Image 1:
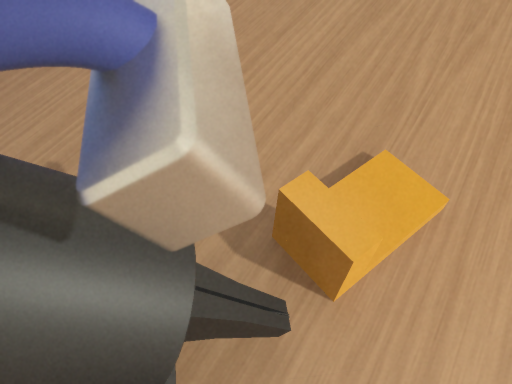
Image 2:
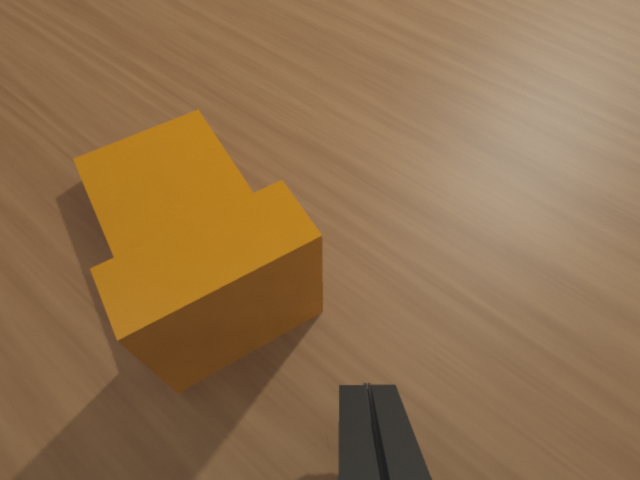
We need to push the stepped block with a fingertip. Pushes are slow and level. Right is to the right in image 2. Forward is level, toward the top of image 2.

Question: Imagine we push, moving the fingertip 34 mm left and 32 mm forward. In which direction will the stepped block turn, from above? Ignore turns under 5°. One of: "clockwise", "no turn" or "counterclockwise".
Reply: no turn

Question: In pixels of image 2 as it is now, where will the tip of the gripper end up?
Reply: (237, 278)
